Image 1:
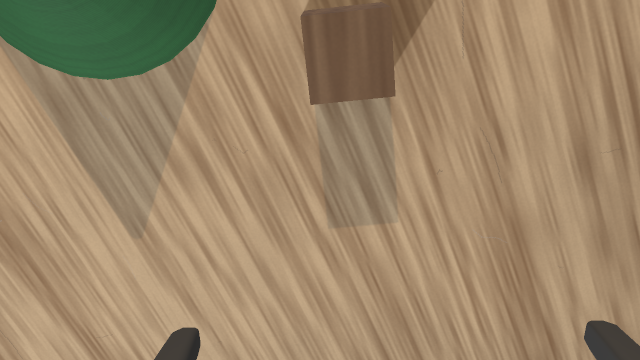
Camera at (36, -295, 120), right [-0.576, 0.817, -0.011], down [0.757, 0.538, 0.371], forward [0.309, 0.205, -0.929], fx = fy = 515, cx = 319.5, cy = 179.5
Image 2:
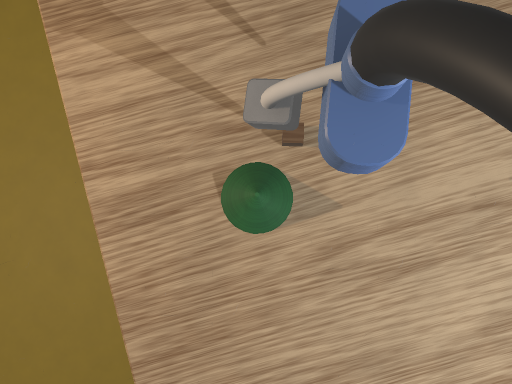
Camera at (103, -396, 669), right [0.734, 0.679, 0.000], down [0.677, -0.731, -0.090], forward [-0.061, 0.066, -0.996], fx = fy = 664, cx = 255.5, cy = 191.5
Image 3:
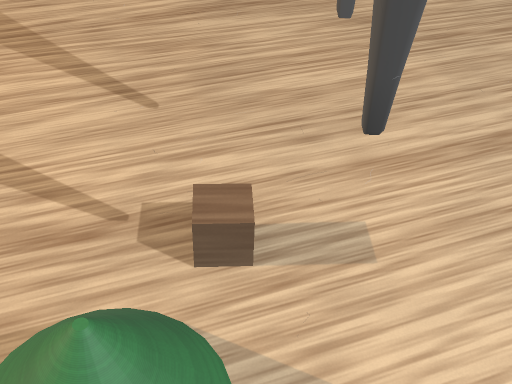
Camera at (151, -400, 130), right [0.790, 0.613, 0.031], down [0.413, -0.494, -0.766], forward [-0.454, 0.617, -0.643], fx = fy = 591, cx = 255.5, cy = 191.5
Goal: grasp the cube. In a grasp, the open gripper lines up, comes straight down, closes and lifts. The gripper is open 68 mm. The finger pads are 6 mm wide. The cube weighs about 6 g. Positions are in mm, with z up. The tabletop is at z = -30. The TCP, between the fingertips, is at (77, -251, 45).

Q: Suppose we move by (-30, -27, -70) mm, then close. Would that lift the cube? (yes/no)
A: yes

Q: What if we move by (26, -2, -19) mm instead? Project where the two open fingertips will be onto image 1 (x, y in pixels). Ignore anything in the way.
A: (154, 357) and (454, 352)
